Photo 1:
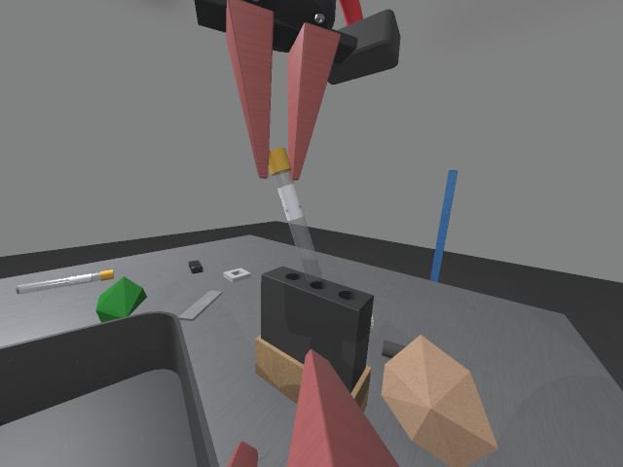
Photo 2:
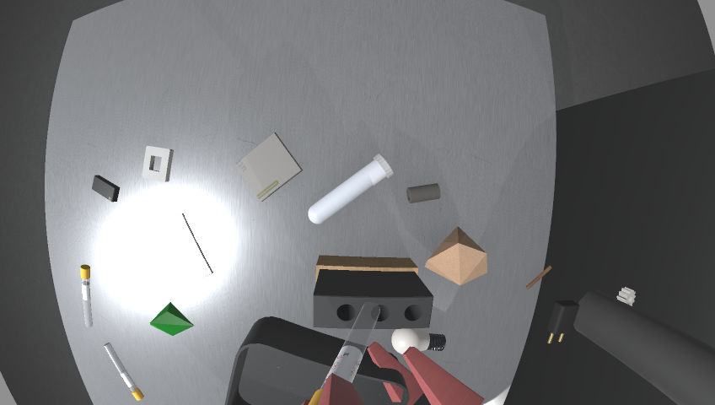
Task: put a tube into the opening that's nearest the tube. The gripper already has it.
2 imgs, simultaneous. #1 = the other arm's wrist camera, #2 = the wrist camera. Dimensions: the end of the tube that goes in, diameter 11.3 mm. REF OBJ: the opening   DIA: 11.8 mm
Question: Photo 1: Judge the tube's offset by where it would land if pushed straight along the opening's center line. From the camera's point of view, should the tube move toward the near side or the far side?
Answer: Toward the near side.

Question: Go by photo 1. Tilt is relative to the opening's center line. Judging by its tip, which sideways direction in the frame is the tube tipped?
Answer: Right

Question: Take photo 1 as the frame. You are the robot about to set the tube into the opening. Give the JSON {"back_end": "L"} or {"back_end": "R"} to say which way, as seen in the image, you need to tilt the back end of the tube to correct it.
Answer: {"back_end": "R"}

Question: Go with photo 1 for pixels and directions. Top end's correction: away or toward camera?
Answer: toward

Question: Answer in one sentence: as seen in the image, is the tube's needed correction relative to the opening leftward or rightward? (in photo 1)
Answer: Its needed correction is rightward.
